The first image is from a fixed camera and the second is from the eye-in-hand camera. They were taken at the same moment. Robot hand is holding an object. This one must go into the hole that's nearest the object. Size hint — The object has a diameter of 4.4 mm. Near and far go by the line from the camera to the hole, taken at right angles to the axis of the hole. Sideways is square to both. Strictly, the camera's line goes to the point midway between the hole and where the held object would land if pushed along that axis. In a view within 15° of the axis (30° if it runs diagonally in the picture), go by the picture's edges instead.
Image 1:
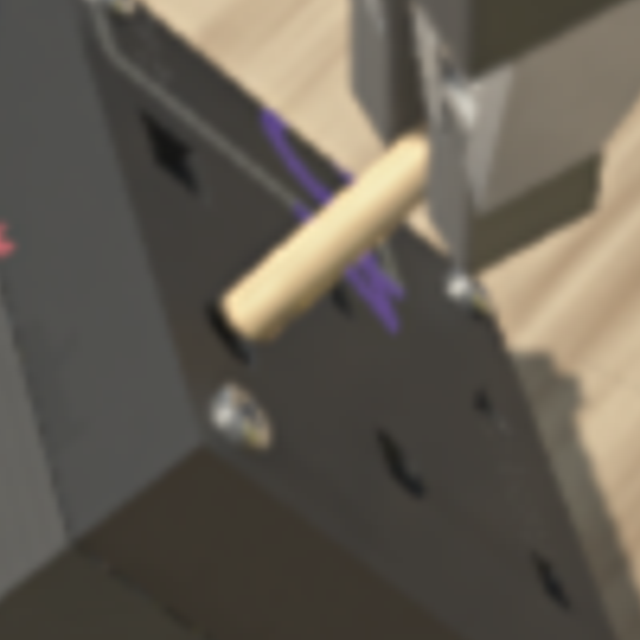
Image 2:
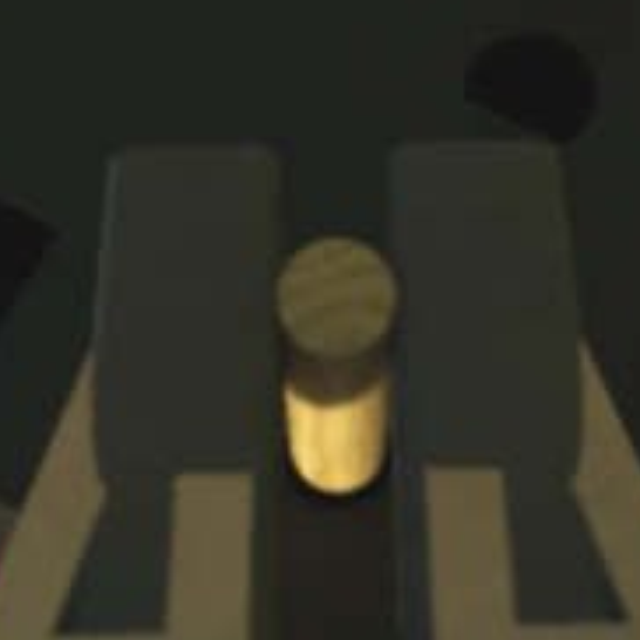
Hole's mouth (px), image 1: [231, 334]
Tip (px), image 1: [248, 318]
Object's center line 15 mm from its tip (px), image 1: [387, 194]
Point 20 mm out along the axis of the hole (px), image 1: [439, 172]
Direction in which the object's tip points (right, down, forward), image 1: [-0.60, 0.50, 0.63]
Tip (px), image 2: [338, 443]
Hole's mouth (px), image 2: [337, 446]
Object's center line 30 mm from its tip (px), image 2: [336, 305]
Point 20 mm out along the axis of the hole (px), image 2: [335, 281]
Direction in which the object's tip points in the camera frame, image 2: [-0.02, 0.42, 0.91]
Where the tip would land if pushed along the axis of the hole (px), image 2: [338, 457]
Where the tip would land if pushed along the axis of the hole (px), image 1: [228, 334]

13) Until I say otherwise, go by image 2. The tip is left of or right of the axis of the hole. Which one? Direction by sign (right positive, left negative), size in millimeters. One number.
0

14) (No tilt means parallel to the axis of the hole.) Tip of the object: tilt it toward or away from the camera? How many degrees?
Toward, 10.0°

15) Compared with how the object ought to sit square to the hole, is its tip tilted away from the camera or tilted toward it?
Away from the camera

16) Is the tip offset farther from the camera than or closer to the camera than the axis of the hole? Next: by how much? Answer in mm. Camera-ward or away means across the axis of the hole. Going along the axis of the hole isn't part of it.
Closer, 1 mm

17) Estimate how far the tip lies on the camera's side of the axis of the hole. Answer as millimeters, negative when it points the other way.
1

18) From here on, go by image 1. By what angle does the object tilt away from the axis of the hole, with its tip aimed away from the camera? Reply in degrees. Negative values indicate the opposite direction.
9.3
